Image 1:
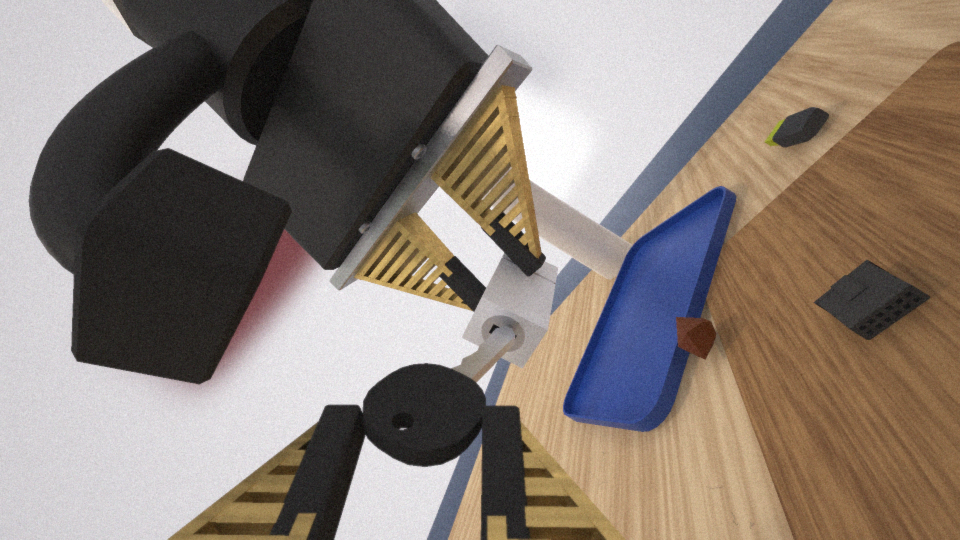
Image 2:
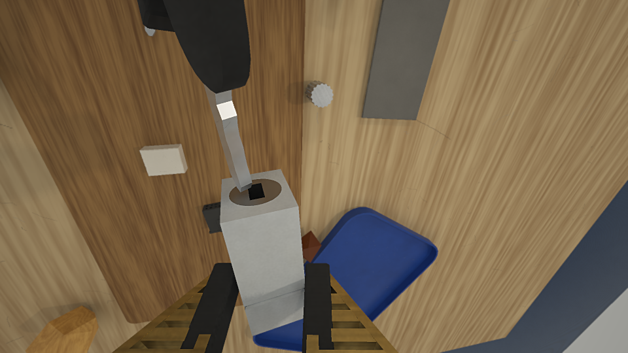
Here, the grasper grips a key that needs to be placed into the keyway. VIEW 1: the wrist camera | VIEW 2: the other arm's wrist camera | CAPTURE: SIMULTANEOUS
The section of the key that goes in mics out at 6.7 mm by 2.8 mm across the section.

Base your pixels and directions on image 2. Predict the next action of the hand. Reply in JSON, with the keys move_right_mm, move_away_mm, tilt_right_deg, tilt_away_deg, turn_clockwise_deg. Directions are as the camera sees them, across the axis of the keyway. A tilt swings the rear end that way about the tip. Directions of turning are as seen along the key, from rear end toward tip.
{"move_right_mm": 2.6, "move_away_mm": -0.9, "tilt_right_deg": 1, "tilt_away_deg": 17, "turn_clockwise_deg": 19}
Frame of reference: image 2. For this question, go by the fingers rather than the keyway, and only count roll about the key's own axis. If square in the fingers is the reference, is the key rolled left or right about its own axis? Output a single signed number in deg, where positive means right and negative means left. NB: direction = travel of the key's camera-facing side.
-7
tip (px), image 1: [508, 331]
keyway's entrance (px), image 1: [502, 334]
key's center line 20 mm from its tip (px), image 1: [470, 366]
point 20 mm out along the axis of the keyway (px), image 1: [485, 383]
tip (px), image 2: [244, 187]
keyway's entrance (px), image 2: [255, 191]
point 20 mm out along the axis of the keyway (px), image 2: [240, 108]
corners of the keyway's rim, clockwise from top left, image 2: [247, 185], [261, 183], [265, 197], [249, 200]
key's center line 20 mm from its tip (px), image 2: [224, 113]
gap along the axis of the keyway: 1.2 mm
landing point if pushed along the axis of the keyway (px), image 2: [244, 191]
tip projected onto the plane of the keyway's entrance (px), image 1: [509, 329]
